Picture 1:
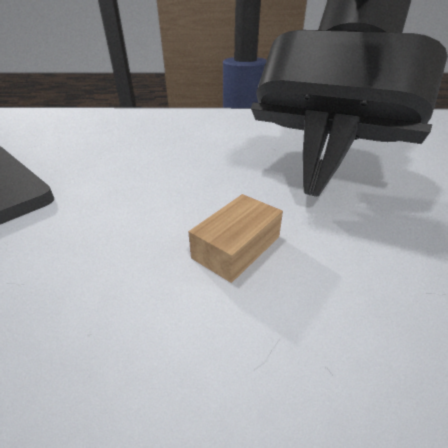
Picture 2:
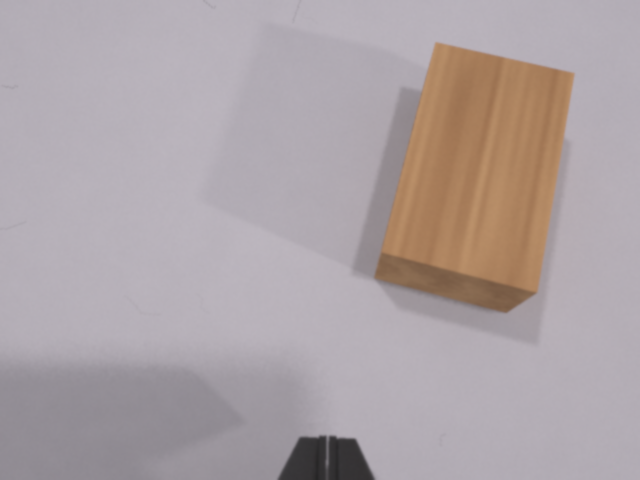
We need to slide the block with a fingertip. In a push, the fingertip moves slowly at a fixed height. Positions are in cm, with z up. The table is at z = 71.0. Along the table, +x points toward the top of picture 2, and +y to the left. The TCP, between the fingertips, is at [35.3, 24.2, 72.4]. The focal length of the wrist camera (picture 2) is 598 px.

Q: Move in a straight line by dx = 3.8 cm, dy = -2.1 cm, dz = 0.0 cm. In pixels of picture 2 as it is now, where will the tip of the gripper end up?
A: [433, 249]

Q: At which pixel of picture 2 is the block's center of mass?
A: [471, 178]

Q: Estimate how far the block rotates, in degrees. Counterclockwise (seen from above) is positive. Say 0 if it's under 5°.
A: 0
